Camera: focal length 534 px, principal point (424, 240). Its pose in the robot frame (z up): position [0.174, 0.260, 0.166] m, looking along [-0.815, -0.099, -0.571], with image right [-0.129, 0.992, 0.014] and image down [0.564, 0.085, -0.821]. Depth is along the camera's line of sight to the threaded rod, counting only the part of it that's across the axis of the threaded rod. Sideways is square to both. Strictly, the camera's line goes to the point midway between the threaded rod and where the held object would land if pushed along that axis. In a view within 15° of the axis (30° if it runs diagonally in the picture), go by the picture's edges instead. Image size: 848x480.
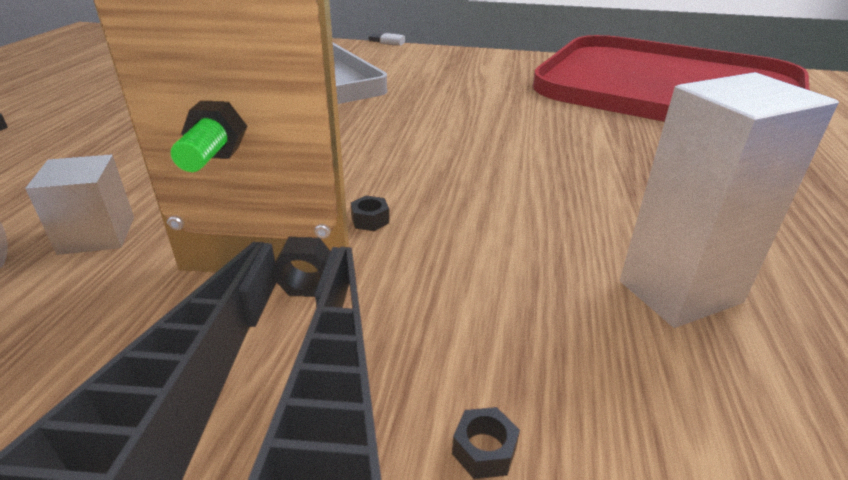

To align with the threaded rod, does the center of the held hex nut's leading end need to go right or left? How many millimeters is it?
left, 44.0 mm
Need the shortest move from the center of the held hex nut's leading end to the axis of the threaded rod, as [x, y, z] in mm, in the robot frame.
[1.7, -33.6, 28.6]
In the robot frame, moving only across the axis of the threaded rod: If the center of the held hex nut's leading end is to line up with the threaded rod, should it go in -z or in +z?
+z
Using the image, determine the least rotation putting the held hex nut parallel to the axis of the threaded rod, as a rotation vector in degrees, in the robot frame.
[0, 0, -3]
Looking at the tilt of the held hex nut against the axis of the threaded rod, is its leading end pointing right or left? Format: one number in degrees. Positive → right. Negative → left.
-2
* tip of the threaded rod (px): (186, 157)
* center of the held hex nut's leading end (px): (307, 258)
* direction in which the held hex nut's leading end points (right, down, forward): [0.04, -0.56, 0.82]
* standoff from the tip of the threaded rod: 6.6 mm
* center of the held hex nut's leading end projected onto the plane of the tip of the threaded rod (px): (312, 245)
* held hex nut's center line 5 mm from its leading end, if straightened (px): (303, 268)
